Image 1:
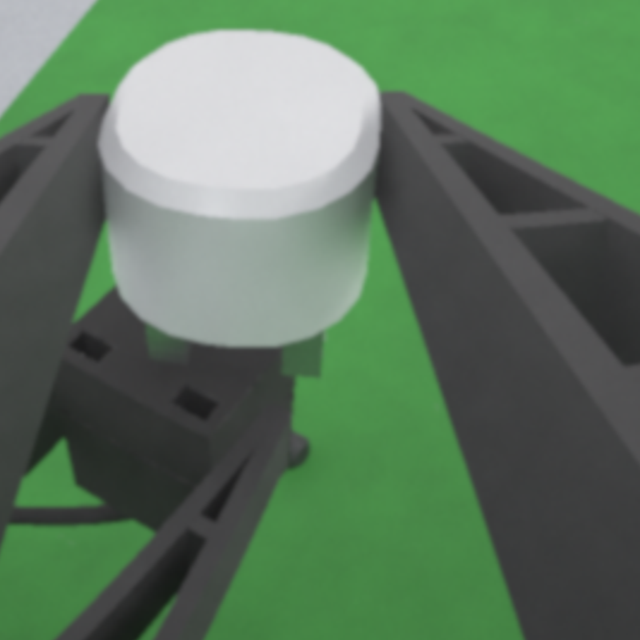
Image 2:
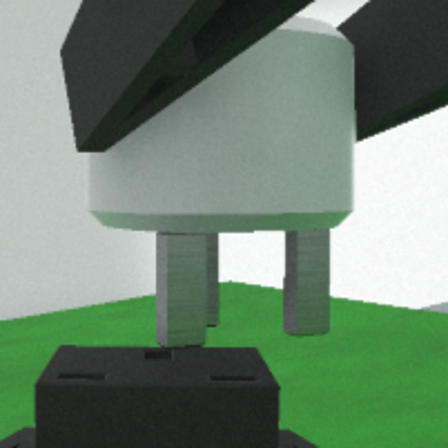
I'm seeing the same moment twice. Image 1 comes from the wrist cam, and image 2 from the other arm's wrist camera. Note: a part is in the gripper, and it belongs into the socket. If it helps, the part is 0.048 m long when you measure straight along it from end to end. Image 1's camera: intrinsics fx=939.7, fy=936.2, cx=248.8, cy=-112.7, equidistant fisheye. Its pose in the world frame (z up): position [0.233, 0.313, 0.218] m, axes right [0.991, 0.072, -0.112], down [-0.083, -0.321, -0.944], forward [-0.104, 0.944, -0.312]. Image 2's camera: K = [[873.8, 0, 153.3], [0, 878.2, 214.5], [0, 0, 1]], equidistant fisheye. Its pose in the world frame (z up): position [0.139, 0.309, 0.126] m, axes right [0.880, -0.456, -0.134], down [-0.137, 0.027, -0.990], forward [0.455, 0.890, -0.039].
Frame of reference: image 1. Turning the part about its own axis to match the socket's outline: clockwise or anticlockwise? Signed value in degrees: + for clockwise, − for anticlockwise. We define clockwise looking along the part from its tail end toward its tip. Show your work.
Across its tip, its midline runs from (164, 312) to (326, 329)
Matched to the socket, that would run from (177, 291) to (316, 353)
So it's rolled about 23° anticlockwise
Answer: 23
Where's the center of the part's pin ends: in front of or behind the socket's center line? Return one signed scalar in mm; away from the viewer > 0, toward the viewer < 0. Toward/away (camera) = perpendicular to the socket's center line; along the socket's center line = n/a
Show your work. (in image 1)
Image 1: tip at (244, 322), socket at (173, 339)
Image 2: tip at (218, 331), socket at (157, 363)
Let g be the gap along the axis, d the offset away from image 1's camera, and s the offset to the right in image 1
s ≈ 12.4 mm
In image 1 it looks 2.5 mm out along the axis: 0.65 g + 0.76 d - 0.04 s = 2.5
In image 2 it looks 5.3 mm out along the axis: 0.98 g + 0.16 d + 0.11 s = 5.3
Solving: g = 3.9 mm, d = 0.6 mm
Answer: 0.6
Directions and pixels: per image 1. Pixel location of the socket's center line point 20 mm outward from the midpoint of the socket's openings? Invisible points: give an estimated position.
(169, 262)
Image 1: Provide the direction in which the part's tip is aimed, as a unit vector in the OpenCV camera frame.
[0.00, 0.93, 0.37]
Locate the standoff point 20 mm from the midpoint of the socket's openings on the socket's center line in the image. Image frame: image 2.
(158, 233)
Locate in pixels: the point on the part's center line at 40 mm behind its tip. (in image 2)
(216, 83)
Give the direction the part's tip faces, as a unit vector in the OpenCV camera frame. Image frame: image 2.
[0.01, 1.00, 0.04]
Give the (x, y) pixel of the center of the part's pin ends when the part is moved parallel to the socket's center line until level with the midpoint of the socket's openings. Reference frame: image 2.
(217, 354)
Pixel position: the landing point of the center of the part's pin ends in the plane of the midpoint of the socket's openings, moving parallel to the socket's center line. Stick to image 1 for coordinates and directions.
(244, 335)
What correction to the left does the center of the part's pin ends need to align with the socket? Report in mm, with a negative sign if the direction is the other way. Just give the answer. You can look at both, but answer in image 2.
9.5
